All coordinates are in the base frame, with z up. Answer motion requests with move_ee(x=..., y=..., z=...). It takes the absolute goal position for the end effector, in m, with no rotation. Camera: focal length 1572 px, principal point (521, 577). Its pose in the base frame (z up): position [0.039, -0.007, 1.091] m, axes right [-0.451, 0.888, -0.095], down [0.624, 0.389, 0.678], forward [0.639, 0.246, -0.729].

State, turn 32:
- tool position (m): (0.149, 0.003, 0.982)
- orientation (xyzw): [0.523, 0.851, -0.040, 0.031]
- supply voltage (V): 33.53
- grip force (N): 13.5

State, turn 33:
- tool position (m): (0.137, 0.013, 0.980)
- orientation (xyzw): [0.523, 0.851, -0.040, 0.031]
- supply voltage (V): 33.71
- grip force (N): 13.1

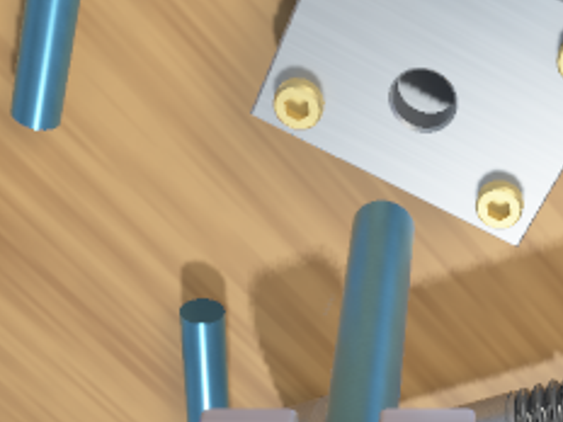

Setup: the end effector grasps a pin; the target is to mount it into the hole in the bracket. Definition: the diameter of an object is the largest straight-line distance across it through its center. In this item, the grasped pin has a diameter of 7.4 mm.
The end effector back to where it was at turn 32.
move_ee(x=0.149, y=0.003, z=0.982)
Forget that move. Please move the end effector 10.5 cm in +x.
move_ee(x=0.242, y=0.013, z=0.980)
